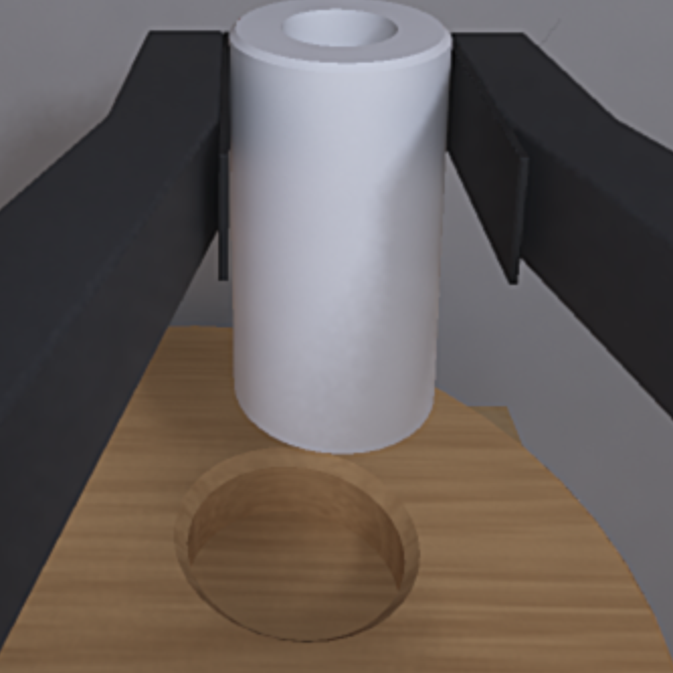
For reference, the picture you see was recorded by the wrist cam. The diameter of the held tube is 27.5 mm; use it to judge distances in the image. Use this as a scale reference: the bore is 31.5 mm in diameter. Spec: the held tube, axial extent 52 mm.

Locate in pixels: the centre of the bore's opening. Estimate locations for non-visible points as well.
[295, 533]

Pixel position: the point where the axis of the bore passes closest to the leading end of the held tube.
[304, 383]

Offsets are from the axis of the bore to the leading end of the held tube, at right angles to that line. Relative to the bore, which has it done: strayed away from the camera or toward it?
away

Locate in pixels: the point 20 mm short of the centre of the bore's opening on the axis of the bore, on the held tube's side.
[302, 416]

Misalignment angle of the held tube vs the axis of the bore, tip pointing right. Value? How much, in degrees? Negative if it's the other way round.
2

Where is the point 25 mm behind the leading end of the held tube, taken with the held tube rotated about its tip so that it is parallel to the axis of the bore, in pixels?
[343, 220]

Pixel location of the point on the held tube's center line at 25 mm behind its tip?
[335, 221]

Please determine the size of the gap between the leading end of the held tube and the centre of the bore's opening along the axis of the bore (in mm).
25.4

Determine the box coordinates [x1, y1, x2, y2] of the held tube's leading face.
[235, 324, 433, 453]

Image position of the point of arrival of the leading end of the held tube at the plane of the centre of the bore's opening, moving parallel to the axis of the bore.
[323, 532]
